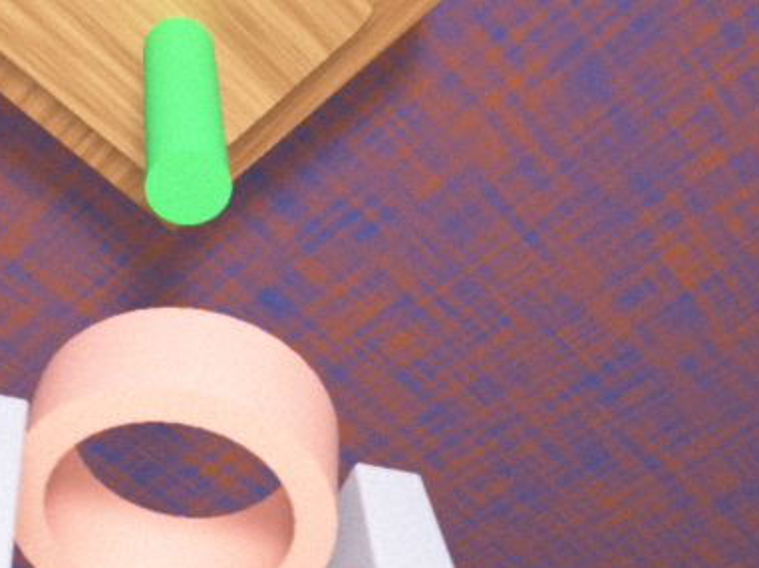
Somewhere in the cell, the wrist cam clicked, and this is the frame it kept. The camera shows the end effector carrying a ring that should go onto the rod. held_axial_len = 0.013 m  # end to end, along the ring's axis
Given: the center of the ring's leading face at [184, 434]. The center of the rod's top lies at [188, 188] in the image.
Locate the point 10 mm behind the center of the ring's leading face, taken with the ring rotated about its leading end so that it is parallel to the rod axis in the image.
[188, 503]
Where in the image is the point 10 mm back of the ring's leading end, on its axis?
[172, 497]
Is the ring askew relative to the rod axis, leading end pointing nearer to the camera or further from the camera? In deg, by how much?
5° further
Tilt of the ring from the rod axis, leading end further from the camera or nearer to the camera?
further
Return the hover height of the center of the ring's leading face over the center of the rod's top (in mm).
65.4
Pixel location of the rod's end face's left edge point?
[145, 190]
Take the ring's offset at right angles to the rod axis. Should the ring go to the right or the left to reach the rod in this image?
The right
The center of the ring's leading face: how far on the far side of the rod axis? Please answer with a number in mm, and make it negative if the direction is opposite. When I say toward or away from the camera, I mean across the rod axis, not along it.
-9.4
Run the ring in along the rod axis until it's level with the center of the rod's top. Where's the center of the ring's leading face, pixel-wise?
[170, 135]
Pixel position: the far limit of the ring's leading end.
[190, 542]
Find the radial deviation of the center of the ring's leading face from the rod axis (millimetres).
9.7
